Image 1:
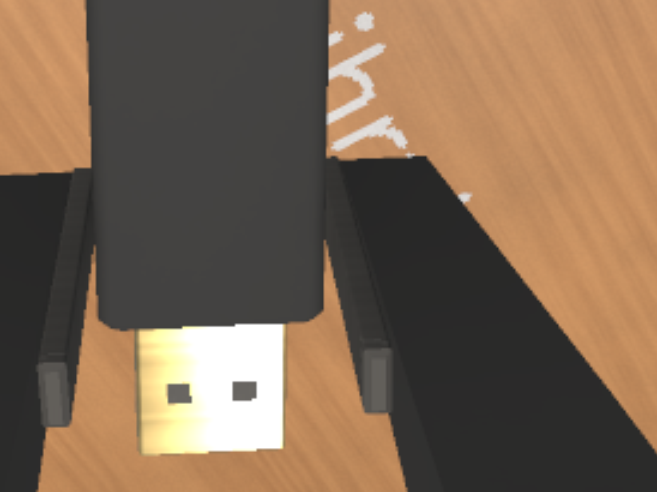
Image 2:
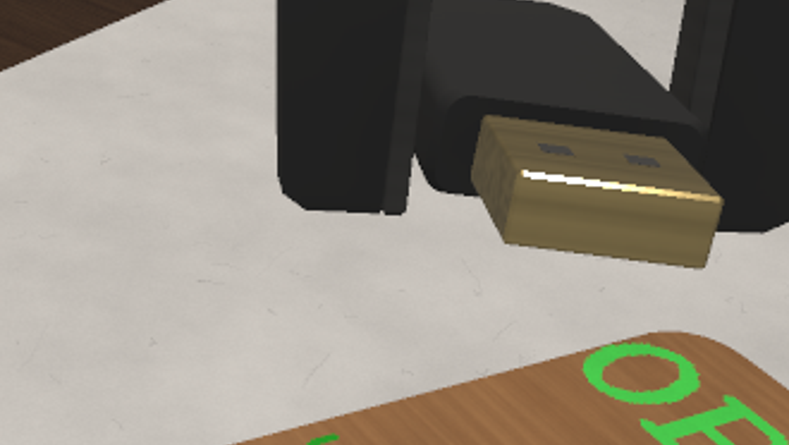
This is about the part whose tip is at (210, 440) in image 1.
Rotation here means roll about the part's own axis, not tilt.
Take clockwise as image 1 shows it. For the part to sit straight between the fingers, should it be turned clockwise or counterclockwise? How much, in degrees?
Clockwise, 4 degrees

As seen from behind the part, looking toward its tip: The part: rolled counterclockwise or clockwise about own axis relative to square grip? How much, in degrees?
Counterclockwise, 4 degrees

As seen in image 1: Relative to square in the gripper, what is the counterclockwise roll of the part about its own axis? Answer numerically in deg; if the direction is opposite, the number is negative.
+4
